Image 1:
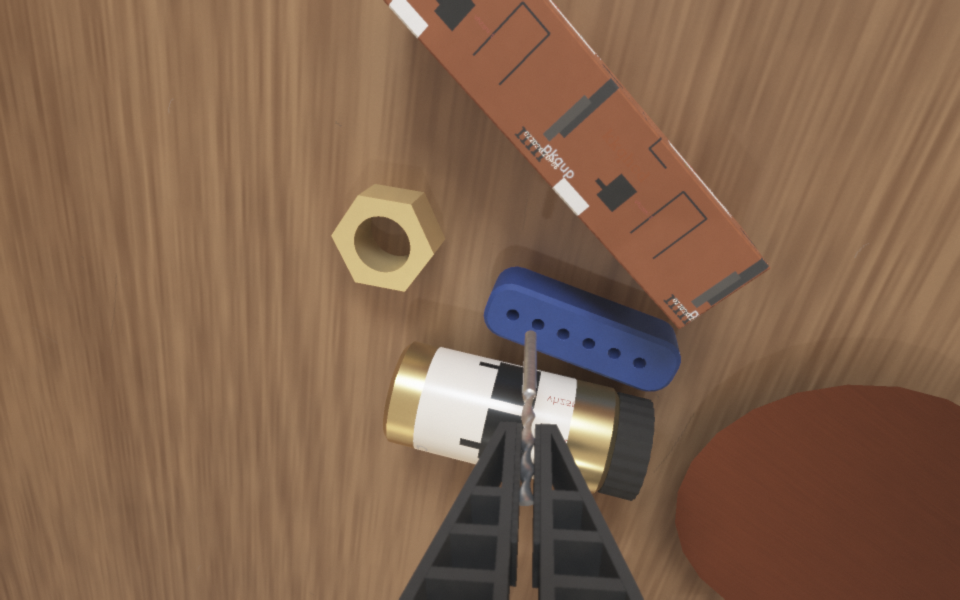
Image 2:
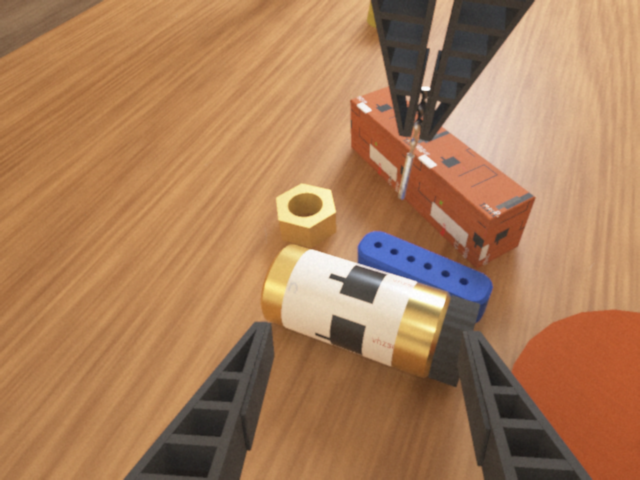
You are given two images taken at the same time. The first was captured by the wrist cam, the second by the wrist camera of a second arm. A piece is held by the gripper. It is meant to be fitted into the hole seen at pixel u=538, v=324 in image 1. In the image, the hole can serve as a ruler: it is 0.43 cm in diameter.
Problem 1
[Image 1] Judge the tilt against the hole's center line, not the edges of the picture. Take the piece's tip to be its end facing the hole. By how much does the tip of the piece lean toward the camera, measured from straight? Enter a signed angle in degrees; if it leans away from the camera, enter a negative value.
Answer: 4.5°
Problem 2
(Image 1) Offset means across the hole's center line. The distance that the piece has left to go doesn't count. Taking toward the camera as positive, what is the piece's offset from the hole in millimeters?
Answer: 10.6 mm
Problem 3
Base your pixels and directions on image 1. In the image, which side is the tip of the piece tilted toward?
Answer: Left
